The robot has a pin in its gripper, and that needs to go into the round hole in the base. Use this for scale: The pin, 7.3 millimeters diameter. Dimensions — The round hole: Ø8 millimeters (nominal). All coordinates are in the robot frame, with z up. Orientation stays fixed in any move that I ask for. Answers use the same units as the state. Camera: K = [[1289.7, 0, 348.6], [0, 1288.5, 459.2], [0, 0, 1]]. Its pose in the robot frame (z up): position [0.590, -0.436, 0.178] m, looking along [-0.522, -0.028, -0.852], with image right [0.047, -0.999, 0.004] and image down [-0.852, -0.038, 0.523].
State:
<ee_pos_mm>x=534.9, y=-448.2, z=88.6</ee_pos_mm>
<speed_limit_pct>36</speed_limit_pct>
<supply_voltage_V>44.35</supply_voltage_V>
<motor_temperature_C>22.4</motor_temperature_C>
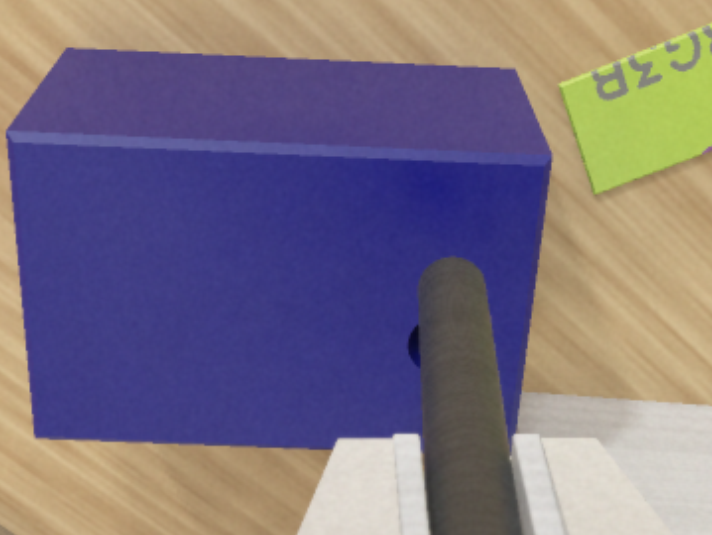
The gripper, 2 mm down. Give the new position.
x=534.9, y=-448.2, z=86.6

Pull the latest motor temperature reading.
22.4 C
